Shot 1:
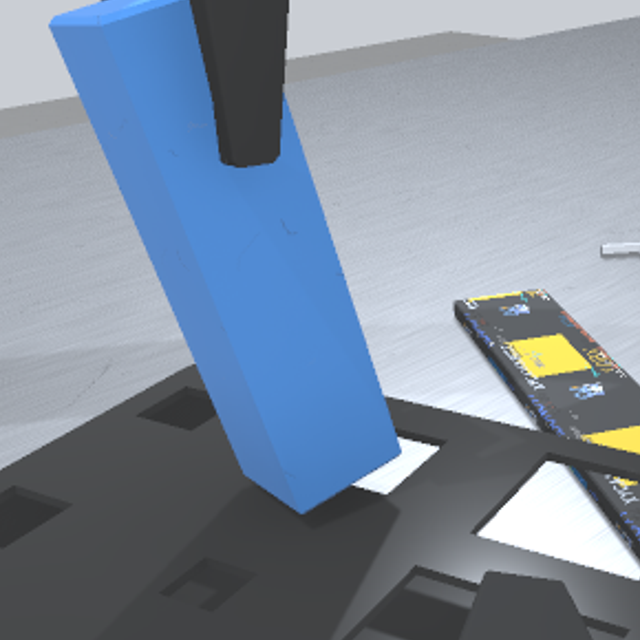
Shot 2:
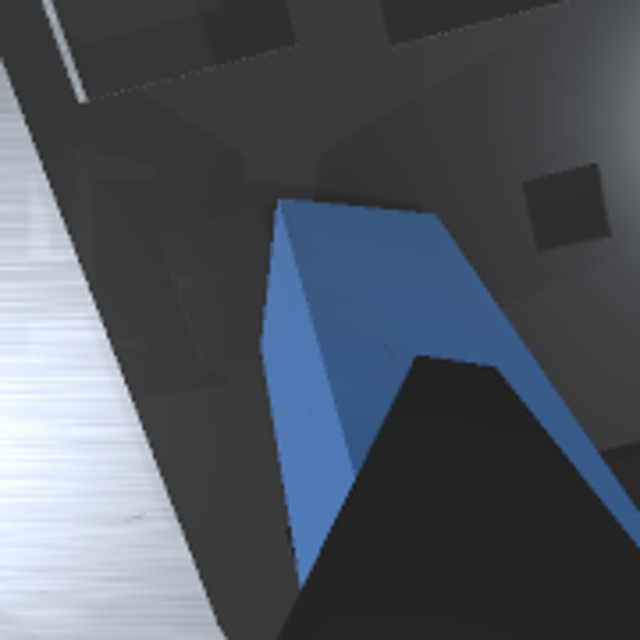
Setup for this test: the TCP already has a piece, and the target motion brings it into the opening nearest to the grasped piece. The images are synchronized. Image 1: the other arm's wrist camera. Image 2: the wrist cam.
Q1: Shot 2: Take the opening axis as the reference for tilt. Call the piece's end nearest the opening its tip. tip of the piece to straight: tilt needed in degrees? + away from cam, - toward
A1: +4°
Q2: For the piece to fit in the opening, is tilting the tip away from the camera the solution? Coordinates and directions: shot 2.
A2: Yes
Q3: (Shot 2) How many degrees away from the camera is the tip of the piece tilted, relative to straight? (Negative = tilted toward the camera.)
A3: -4°
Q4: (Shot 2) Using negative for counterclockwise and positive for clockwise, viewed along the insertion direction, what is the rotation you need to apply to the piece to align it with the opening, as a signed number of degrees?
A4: -23°
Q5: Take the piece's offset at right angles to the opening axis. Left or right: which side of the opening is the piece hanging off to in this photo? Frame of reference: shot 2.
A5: right
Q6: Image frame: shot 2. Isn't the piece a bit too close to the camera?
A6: Yes
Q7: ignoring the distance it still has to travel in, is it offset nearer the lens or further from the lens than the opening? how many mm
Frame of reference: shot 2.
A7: nearer the lens, 7.7 mm
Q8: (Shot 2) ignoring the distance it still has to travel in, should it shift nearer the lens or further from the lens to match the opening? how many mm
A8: further from the lens, 7.7 mm
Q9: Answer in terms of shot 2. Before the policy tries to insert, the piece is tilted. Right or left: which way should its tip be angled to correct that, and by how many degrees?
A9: Right, 11 degrees
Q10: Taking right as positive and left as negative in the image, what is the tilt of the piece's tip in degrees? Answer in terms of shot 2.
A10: -11°
